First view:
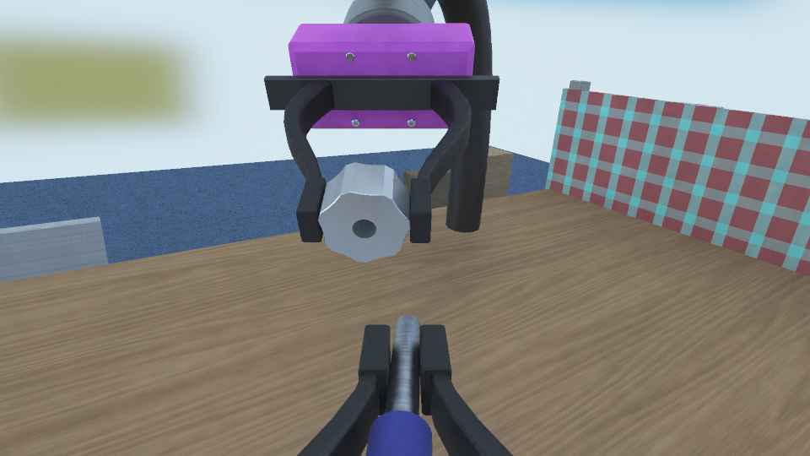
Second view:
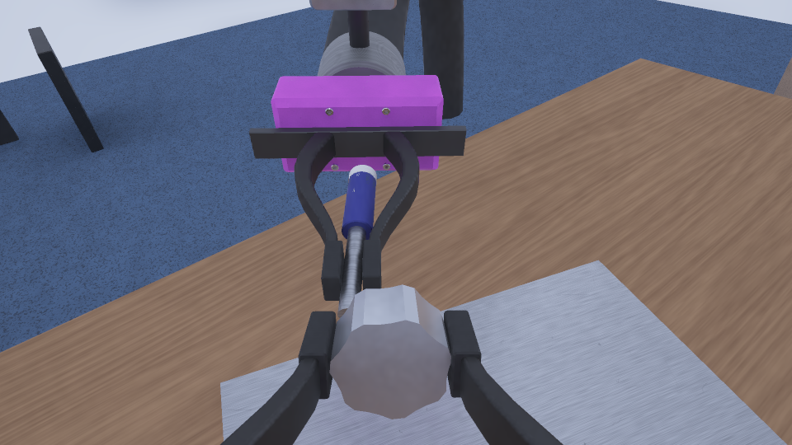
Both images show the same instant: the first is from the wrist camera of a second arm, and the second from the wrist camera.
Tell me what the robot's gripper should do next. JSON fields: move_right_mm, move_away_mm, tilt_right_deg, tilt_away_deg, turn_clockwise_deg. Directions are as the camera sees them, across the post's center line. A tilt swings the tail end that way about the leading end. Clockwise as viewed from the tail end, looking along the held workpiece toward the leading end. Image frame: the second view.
{"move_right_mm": -15.6, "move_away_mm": 27.6, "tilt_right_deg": -1, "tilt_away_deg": 20, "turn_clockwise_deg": 0}
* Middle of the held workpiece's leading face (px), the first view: (364, 229)
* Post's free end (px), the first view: (407, 326)
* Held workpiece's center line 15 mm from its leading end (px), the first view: (366, 205)
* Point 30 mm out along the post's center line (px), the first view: (410, 287)
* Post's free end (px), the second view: (348, 315)
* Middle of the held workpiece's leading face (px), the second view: (390, 330)
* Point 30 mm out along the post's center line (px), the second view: (341, 382)
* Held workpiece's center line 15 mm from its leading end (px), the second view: (391, 360)
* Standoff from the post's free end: 26.1 mm
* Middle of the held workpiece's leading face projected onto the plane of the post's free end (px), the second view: (391, 272)
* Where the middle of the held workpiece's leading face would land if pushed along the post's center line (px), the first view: (354, 255)
